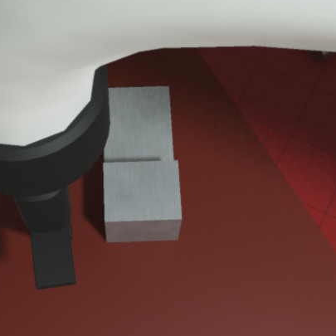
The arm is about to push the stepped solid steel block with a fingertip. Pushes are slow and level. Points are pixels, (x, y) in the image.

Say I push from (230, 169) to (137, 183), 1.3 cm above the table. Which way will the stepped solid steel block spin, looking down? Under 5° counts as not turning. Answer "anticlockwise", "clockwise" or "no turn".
no turn
